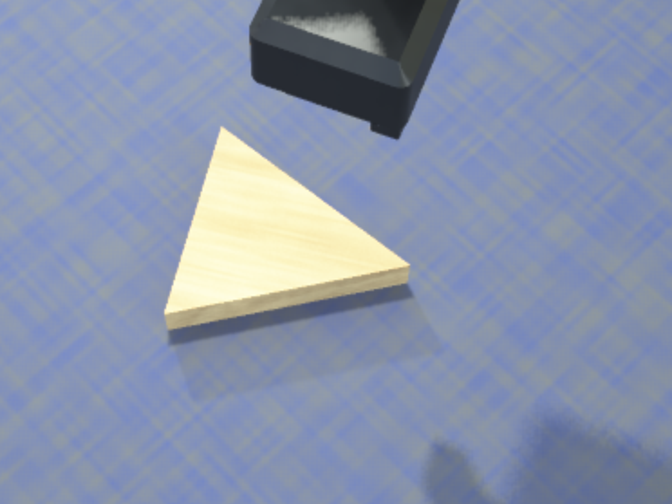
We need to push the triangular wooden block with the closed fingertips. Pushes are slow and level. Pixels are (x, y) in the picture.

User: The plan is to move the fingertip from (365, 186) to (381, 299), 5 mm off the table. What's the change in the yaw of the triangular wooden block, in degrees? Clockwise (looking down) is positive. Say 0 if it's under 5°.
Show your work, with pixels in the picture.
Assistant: In the picture, it goes mostly down.
The center of mass is at (265, 242).
The push's line passes right of the center of mass.
Pushing down, right of the center of mass, turns it clockwise.
Answer: 21
